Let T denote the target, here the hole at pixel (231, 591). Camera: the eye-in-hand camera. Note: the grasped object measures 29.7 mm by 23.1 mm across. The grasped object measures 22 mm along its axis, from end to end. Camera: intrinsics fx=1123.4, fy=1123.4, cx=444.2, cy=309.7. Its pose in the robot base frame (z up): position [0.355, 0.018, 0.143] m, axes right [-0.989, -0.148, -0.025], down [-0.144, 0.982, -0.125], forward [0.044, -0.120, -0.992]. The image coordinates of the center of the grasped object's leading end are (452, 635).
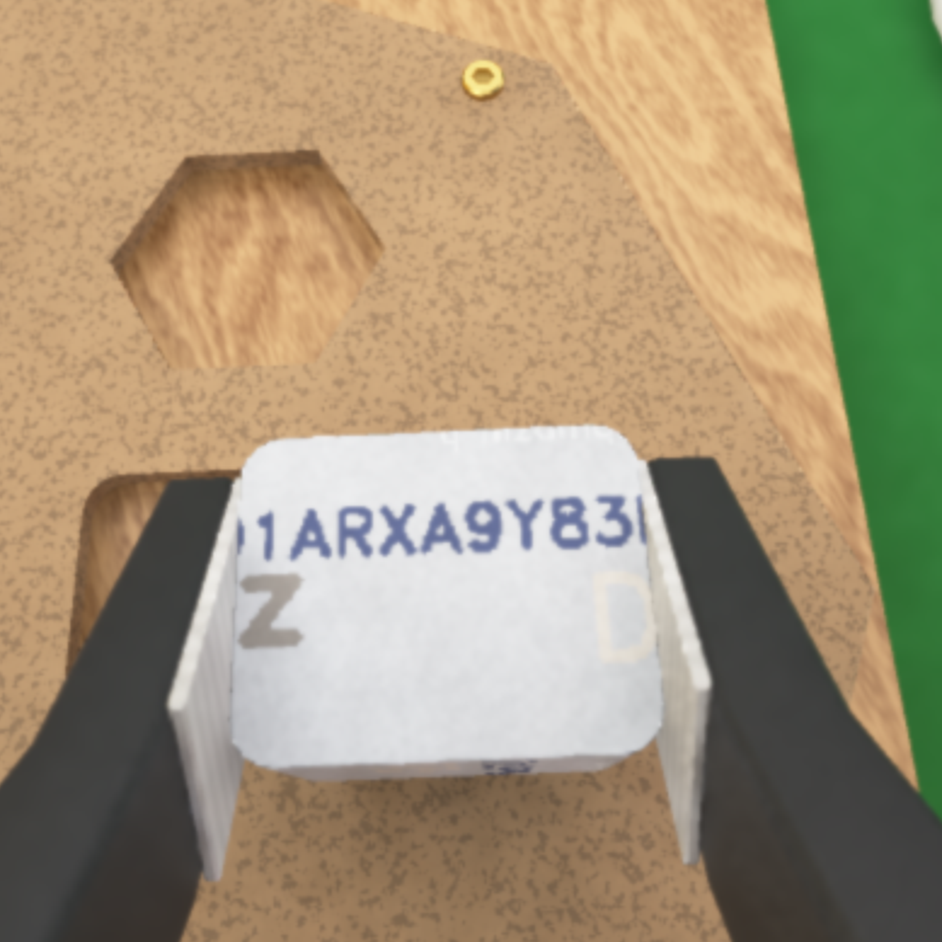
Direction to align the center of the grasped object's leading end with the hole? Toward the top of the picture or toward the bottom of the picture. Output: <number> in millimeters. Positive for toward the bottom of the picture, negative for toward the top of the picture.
-5.3
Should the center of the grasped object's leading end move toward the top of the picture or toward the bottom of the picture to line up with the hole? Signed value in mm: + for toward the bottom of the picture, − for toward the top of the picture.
-5.3
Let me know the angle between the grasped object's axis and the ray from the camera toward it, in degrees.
9°
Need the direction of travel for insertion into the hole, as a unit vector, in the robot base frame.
[-0.06, 0.30, -0.95]
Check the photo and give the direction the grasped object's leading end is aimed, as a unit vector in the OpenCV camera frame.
[0.04, 0.42, 0.91]
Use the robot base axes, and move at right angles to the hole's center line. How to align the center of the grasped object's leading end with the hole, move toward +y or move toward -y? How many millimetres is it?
-y, 1.6 mm
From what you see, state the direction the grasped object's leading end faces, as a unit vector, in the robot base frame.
[-0.06, 0.30, -0.95]
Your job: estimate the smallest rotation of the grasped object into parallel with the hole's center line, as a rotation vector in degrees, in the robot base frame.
[0, 0, 0]
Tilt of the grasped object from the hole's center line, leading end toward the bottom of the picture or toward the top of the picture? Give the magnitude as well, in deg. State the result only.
0°
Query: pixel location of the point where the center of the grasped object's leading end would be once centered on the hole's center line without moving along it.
(215, 576)
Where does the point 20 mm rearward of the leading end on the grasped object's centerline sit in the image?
(442, 591)
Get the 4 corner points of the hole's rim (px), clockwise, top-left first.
(85, 475), (390, 462), (393, 719), (58, 732)
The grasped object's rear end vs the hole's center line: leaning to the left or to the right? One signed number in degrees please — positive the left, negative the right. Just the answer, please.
0
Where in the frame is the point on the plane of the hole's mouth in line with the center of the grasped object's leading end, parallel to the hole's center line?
(454, 647)
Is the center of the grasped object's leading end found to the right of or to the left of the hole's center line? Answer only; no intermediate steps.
Right
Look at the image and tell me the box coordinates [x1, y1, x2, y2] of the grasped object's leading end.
[282, 500, 633, 782]
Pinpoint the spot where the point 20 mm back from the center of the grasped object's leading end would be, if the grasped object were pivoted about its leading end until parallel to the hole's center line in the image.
(443, 591)
